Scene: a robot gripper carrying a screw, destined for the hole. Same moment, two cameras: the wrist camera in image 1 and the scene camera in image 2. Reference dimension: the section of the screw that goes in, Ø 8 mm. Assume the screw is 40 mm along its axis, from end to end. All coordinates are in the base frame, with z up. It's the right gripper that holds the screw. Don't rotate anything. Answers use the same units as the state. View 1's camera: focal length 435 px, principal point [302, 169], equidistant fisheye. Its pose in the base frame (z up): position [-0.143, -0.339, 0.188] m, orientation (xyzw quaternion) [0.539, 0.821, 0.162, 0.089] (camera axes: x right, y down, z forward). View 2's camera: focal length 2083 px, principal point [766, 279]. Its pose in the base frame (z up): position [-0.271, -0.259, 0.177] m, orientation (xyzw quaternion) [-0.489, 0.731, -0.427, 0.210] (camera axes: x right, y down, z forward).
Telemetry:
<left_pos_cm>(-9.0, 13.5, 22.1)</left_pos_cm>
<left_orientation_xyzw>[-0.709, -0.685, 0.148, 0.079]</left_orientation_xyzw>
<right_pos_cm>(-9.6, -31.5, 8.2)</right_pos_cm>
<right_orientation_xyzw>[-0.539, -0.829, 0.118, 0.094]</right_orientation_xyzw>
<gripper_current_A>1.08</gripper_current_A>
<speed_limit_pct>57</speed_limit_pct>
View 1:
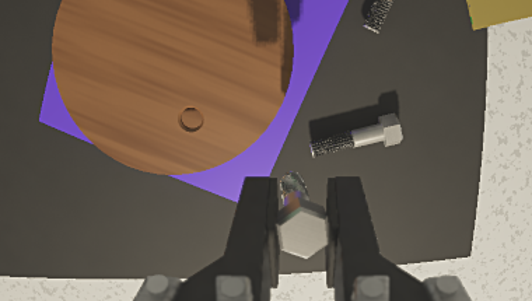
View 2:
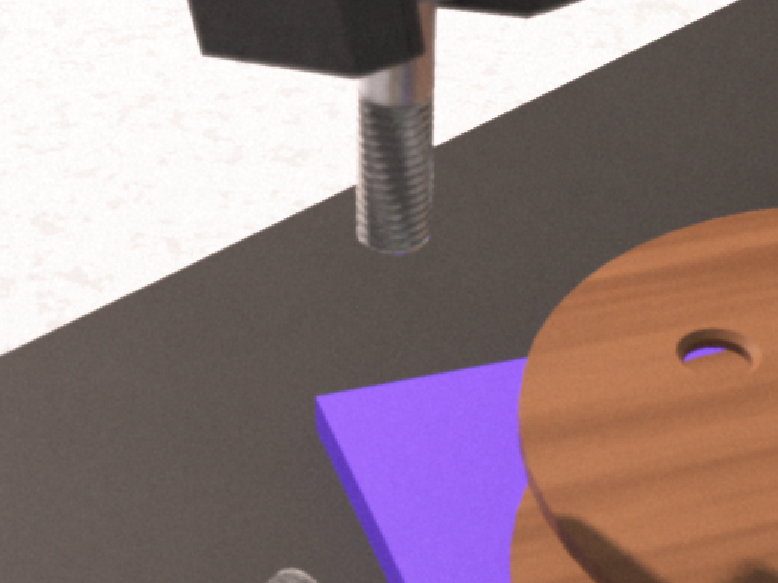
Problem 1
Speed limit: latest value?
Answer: 57%
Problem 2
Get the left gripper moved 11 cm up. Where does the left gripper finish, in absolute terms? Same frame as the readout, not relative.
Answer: (-9.0, 13.5, 33.1)
